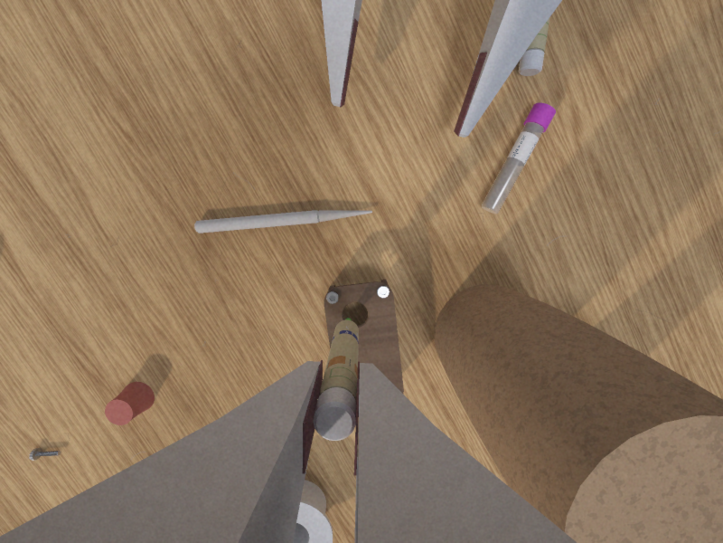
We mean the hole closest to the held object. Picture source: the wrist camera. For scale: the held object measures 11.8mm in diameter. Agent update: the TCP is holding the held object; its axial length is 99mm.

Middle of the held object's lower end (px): [348, 318]
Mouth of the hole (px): [355, 314]
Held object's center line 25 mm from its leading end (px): [346, 333]
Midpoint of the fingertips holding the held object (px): [339, 379]
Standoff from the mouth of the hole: 1 mm
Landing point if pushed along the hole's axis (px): [348, 317]
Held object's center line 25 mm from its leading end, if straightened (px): [346, 333]
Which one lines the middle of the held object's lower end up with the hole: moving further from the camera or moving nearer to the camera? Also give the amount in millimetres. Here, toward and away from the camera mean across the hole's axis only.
2 mm nearer
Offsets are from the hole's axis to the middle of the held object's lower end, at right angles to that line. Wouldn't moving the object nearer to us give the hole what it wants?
Yes
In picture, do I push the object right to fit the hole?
Yes
